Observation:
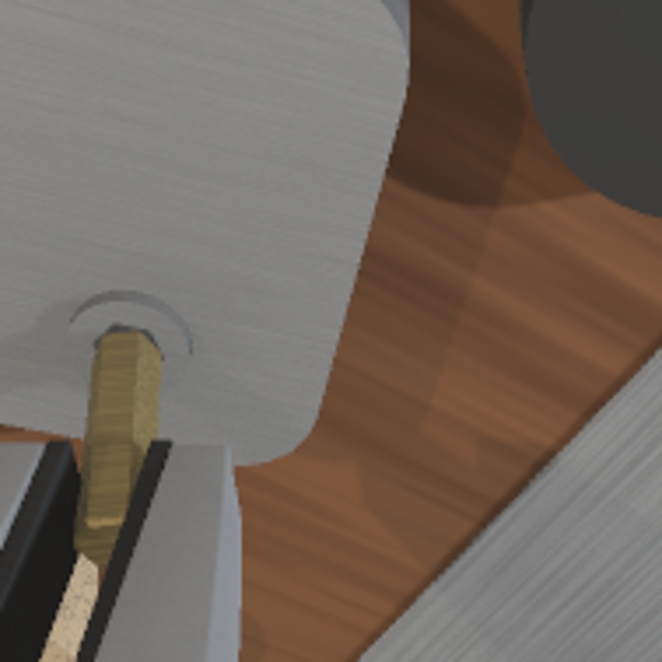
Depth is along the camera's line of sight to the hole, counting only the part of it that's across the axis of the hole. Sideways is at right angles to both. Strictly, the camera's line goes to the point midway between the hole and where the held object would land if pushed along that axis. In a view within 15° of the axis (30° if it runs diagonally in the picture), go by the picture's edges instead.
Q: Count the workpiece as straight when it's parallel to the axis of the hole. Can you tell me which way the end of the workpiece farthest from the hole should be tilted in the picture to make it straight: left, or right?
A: Left
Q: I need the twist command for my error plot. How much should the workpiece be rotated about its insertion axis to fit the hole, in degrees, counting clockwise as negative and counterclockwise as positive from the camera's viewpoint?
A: -17°
